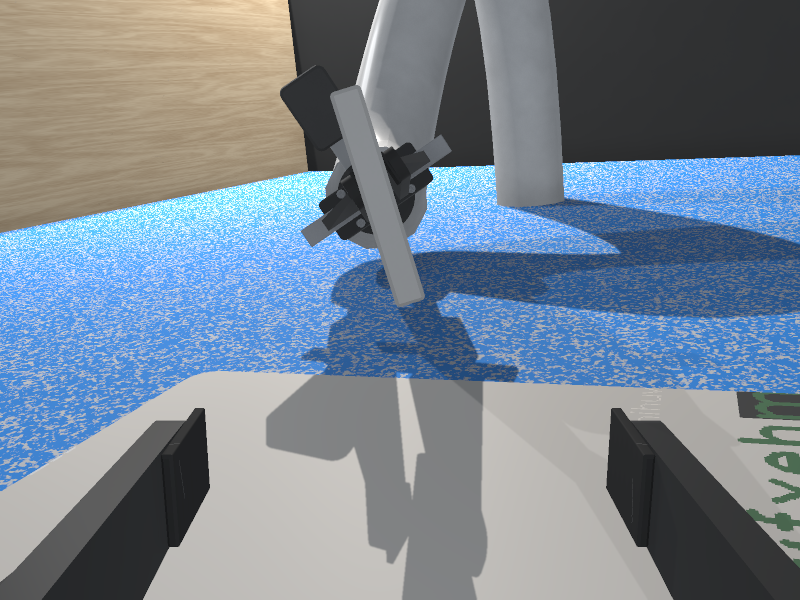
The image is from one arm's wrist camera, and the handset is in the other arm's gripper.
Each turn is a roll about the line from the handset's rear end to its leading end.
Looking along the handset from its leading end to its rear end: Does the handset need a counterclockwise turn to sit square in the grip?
yes
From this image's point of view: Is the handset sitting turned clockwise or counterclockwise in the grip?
clockwise
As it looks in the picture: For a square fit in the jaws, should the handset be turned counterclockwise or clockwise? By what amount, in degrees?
17° counterclockwise
